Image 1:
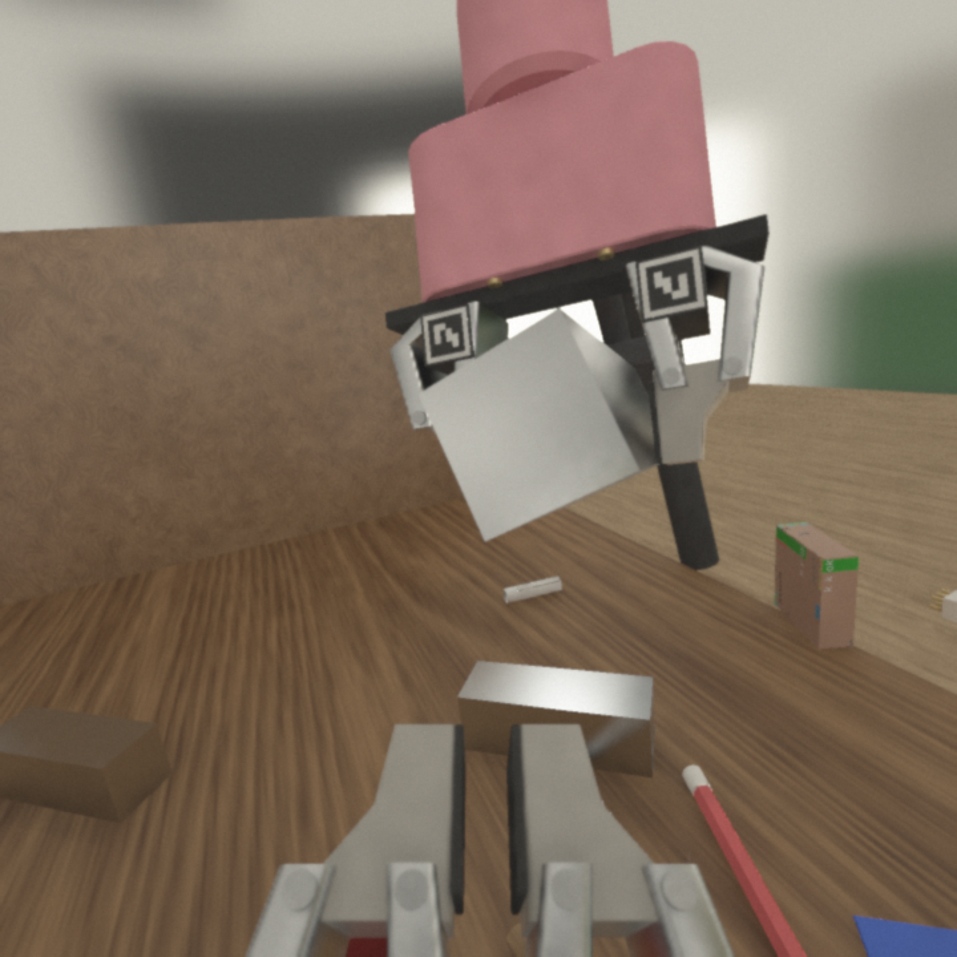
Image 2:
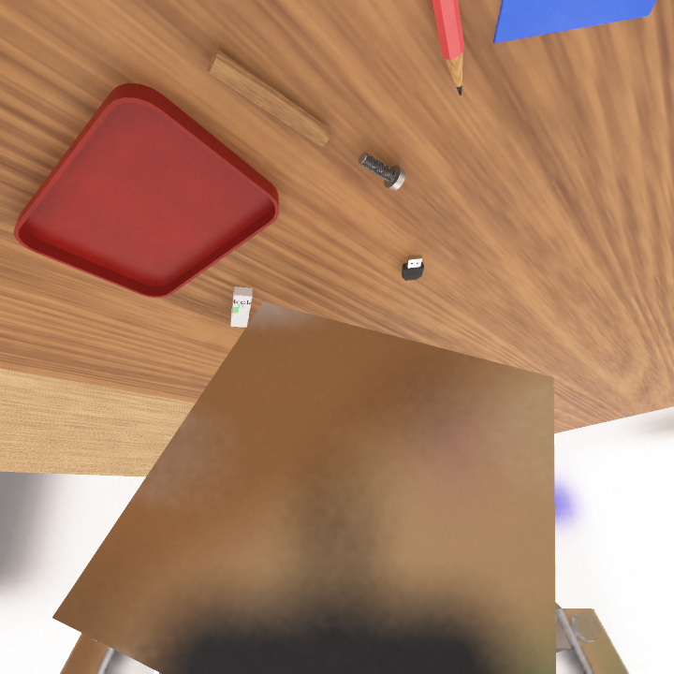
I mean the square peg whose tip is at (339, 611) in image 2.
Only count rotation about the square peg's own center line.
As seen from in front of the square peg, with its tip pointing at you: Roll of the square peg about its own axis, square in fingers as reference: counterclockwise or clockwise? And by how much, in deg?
Counterclockwise, 19.2°

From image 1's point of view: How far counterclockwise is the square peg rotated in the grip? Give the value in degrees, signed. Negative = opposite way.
19.2

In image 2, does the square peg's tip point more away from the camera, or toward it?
Away
